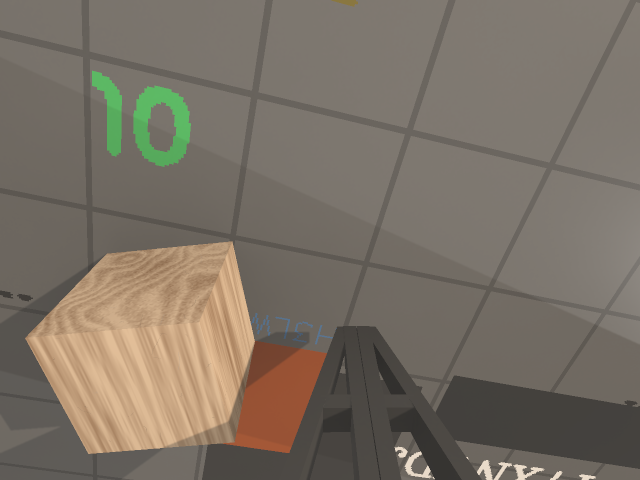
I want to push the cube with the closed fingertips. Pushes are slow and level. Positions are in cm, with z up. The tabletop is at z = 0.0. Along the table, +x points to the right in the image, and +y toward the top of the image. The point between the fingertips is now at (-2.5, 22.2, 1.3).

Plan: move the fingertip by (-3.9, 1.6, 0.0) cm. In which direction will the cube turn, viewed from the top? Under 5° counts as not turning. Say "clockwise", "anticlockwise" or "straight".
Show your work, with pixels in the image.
The push goes from (355, 332) to (208, 283).
In the image, it goes mostly left.
The center of mass is at (165, 340). Projected to the push's height, it's at (171, 328).
The push's line passes above the center of mass.
Pushing left, above the center of mass, turns it counterclockwise.
Answer: anticlockwise

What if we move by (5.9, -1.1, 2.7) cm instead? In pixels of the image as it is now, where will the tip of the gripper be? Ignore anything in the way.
(619, 446)

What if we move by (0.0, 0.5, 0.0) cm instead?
(356, 317)
